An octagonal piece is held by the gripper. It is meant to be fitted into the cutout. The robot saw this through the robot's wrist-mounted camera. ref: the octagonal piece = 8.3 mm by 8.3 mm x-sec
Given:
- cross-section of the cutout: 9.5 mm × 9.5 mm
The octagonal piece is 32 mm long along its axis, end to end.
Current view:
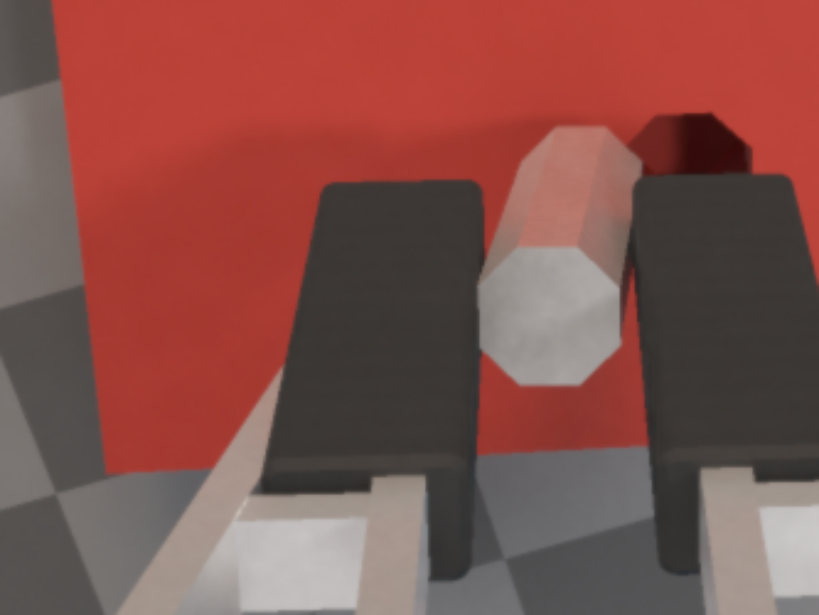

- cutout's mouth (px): (686, 177)
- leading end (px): (581, 185)
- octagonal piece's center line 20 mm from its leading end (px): (562, 261)
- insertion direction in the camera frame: [-0.04, -0.30, 0.95]
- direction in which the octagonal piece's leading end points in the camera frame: [0.02, -0.21, 0.98]
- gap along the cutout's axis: 5.0 mm
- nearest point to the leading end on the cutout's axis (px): (688, 200)
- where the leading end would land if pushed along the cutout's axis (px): (581, 162)
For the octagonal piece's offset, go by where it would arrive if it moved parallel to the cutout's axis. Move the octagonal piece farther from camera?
Yes
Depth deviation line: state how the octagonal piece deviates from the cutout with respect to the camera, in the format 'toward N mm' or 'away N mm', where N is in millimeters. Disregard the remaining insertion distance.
toward 1.5 mm
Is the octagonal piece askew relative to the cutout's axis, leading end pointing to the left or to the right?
right
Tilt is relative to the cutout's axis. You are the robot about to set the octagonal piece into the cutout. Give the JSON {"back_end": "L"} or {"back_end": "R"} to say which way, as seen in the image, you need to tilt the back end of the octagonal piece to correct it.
{"back_end": "R"}
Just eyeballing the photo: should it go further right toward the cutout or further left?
It should go further right.
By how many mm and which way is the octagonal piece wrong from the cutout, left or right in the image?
7.3 mm left
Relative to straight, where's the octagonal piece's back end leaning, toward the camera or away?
It's leaning toward the camera.
